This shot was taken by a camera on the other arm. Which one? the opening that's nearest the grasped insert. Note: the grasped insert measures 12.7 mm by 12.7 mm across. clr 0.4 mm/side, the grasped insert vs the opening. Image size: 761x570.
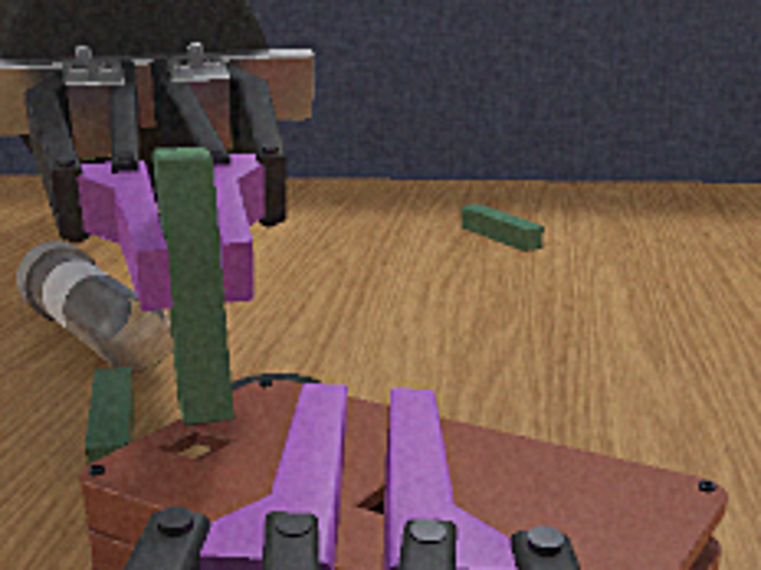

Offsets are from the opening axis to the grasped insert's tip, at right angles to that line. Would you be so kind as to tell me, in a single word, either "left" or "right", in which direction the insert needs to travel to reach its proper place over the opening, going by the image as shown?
left
